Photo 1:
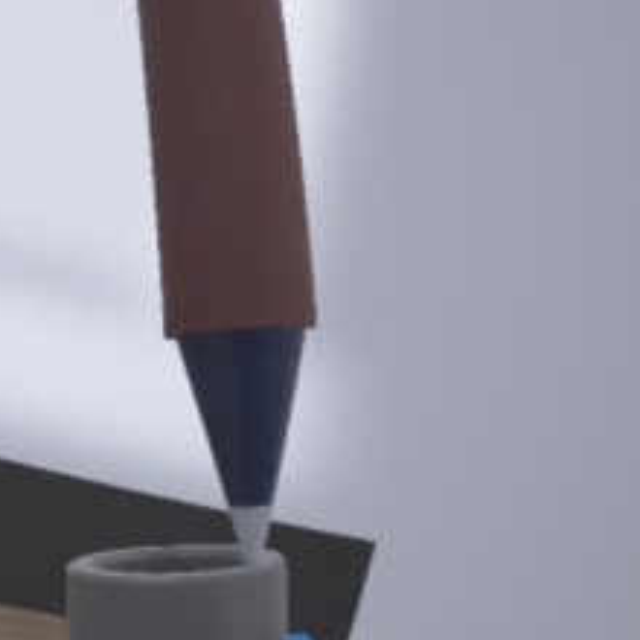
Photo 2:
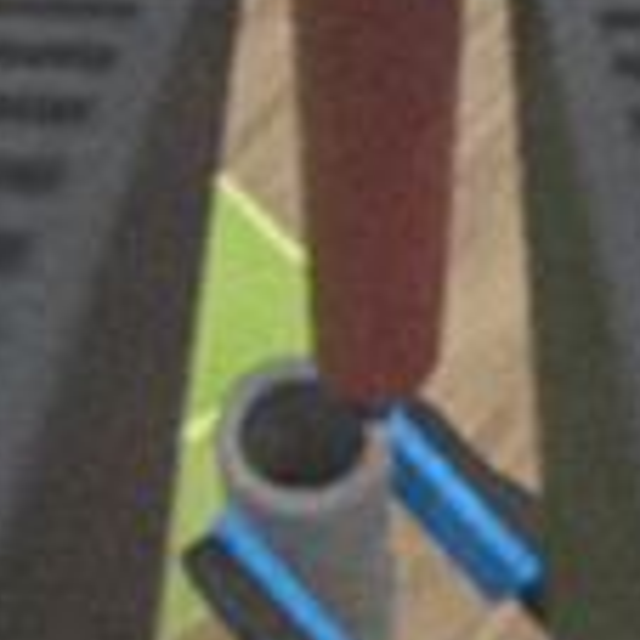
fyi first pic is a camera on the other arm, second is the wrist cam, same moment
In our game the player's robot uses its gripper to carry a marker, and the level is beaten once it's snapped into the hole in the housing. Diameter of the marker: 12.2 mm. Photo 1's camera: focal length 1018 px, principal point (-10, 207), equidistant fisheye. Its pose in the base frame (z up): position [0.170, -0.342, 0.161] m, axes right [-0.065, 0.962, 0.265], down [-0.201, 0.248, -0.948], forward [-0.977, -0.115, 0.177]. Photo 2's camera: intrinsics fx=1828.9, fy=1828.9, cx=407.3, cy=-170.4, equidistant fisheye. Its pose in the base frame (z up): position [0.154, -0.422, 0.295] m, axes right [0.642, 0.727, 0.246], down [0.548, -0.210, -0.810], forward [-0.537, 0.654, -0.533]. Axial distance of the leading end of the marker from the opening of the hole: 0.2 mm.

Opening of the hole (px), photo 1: (175, 559)
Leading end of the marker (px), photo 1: (253, 561)
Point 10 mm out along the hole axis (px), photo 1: (172, 439)
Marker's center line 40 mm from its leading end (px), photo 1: (216, 63)
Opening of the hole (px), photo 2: (303, 430)
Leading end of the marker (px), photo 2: (375, 429)
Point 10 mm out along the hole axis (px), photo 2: (300, 382)
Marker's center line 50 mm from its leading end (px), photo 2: (377, 145)
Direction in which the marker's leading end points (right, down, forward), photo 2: [-0.02, 0.70, 0.72]
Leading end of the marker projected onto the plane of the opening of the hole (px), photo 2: (375, 429)
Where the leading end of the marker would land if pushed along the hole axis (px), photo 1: (253, 563)
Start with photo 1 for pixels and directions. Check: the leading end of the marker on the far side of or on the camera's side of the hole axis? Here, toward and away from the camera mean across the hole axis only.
Camera's side
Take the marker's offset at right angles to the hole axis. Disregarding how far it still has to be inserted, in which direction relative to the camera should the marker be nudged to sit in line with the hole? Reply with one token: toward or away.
away
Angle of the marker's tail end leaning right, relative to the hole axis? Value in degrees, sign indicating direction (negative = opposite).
-1
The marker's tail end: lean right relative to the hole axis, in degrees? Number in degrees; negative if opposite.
-1
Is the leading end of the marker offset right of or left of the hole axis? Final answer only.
Right
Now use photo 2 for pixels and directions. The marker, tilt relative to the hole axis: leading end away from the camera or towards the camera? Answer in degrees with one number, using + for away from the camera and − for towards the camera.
1
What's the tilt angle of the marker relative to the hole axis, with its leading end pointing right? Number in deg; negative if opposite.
1
